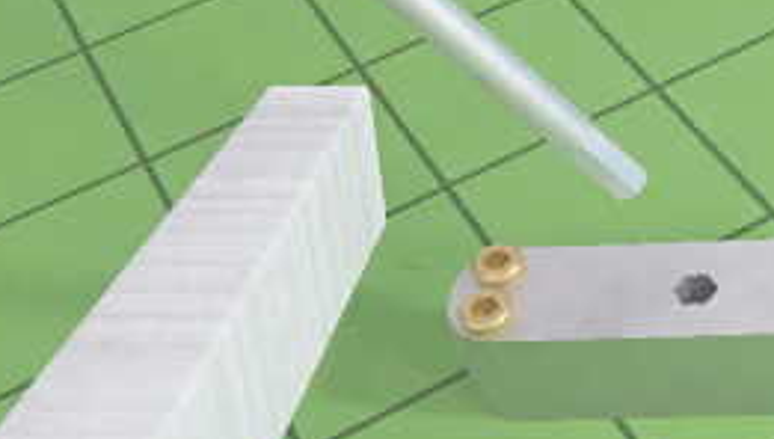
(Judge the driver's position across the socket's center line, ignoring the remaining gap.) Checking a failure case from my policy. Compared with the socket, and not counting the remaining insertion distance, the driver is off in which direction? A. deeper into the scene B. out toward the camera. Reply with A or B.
A
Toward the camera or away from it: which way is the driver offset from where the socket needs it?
Away
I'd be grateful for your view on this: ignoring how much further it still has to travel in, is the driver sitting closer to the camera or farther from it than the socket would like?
farther
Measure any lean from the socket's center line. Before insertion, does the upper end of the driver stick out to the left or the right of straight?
left
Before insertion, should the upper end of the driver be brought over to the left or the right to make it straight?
right
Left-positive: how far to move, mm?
-4.4 mm
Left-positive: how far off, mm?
4.4 mm
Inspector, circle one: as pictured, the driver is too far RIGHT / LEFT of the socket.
Left
